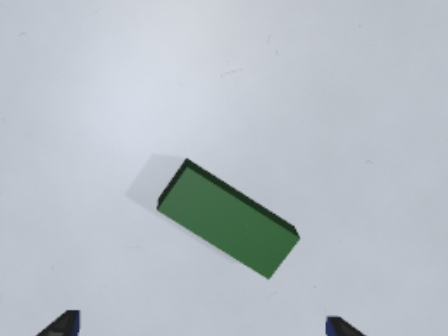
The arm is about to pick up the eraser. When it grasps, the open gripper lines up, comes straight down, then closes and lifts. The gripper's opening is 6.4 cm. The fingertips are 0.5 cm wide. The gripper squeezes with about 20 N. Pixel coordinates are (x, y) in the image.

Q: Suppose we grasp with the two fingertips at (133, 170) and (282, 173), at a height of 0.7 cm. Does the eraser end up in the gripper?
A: No.
